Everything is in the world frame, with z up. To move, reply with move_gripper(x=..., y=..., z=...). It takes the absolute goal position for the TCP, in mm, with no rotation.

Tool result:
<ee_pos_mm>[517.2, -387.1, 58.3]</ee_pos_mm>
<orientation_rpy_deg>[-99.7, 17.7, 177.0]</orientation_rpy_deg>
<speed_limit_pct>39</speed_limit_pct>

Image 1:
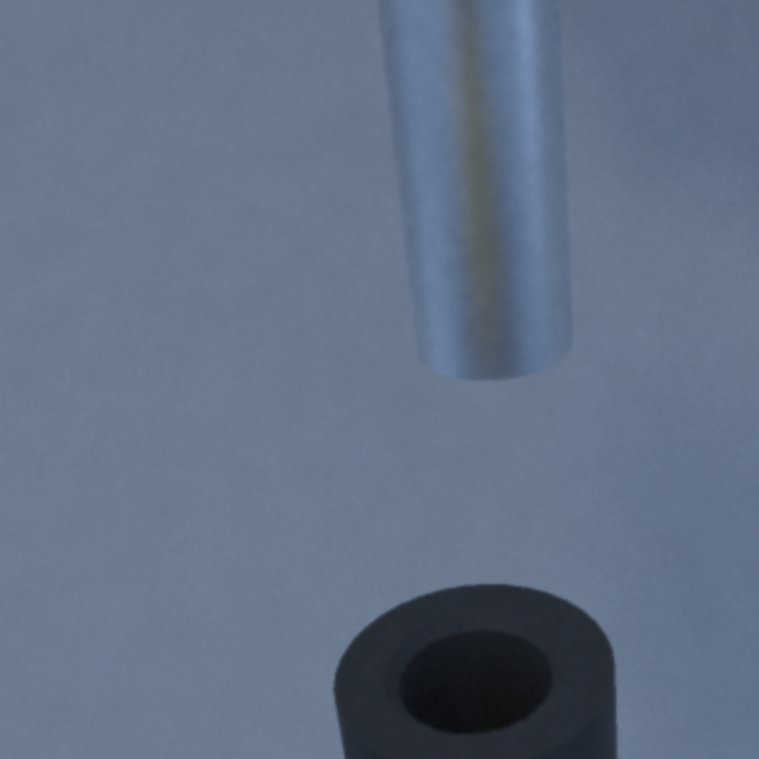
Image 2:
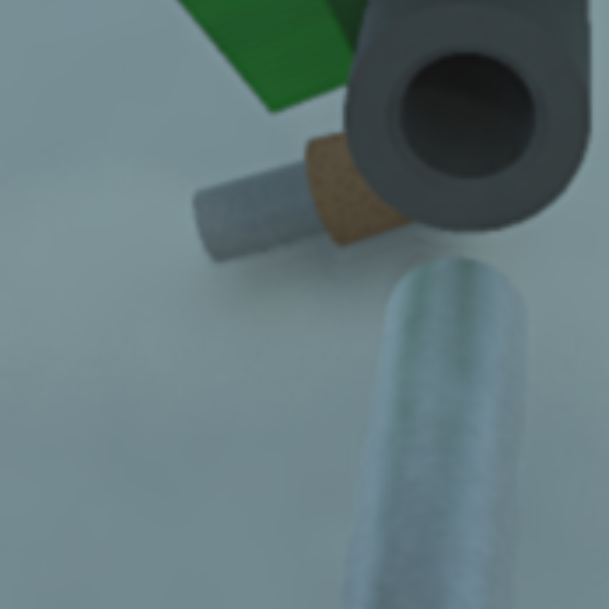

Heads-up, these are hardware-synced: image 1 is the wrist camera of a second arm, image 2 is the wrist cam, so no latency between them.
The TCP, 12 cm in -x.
move_gripper(x=397.2, y=-387.1, z=58.3)
